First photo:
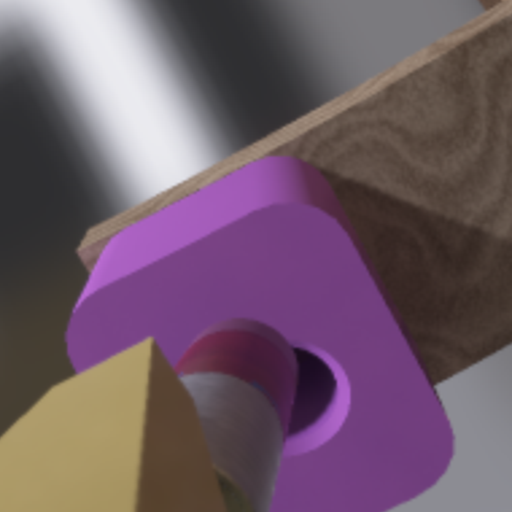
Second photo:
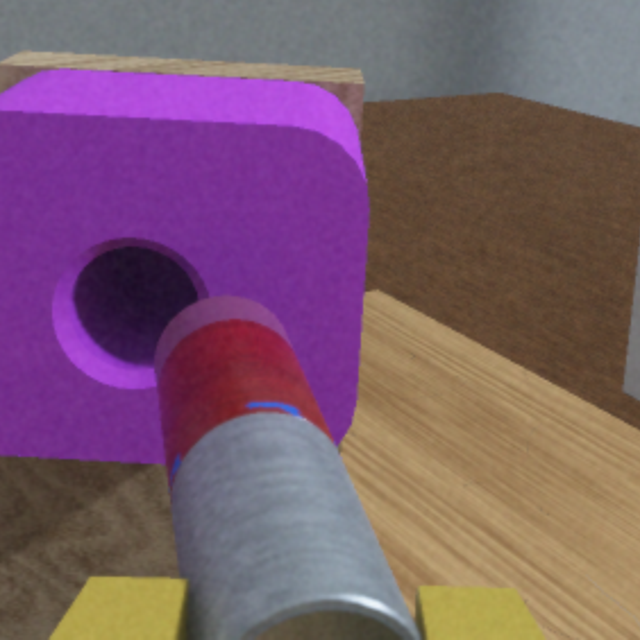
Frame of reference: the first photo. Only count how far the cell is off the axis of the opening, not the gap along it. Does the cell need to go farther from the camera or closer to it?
Farther from the camera, by 10.2 mm.
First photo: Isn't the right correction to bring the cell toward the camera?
No
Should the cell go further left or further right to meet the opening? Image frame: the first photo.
right
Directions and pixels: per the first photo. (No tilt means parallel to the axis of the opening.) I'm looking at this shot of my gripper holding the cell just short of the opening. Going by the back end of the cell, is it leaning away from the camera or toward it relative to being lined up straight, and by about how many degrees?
Toward the camera, 10°
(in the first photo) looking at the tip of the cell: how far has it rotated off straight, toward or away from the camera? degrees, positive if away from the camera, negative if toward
+10°
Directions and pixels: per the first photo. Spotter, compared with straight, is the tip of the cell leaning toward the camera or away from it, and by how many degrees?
Away from the camera, 10°
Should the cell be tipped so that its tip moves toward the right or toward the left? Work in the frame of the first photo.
Its tip should move toward the left.
